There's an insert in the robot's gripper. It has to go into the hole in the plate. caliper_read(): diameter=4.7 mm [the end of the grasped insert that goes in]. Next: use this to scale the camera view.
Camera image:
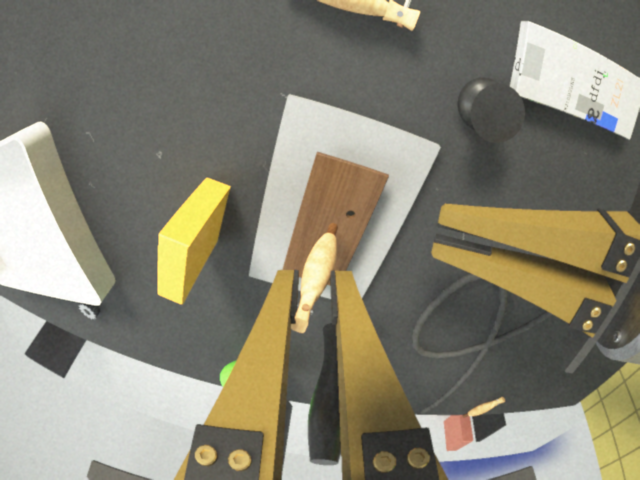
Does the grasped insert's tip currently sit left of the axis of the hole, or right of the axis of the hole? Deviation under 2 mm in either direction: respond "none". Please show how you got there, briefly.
Leading end at (333, 226), hole at (350, 214)
Gap along the axis ≈ 8.7 mm
Pushed straight in, it lands at (334, 217)
Its miss has a component of 16.0 px left
Scale that way ≈ 1.89 px/mm
Offset = 16.0 / 1.89 = 8.5 mm
Answer: left
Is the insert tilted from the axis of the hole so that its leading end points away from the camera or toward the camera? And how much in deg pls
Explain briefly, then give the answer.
If it were straight, the insert would be seen about 34° from end-on
It's seen about 40° from end-on
Its tail end leans 40 - 34 = 6° away from the camera, so its leading end points toward the camera
Answer: 6° toward
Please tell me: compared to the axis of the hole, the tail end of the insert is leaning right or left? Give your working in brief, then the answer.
Leading end at (333, 226)
50 mm back along its center line: (306, 303)
If it were straight, that would be at (325, 299)
The difference has a component of 19.3 px left
At about 2.56 px/mm, that's 19.3 / 2.56 = 7.5 mm
Its tail end leans asin(7.5 / 50) = 9° that way, so its leading end points right
Answer: left
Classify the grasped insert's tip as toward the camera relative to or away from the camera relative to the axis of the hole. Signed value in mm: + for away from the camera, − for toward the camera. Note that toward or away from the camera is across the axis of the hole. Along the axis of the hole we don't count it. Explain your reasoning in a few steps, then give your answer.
Leading end at (333, 226), hole at (350, 214)
Gap along the axis ≈ 8.7 mm
Pushed straight in, it lands at (334, 217)
Its miss has a component of 4.0 px away from the camera
Scale that way ≈ 1.6 px/mm
Offset = 4.0 / 1.6 = 2.5 mm
Answer: 2.5
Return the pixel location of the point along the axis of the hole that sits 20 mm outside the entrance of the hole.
(350, 236)
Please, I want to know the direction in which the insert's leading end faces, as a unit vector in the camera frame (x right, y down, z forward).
[0.24, -0.64, 0.73]
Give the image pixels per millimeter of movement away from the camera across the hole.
1.6
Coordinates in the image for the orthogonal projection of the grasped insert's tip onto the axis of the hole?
(350, 223)
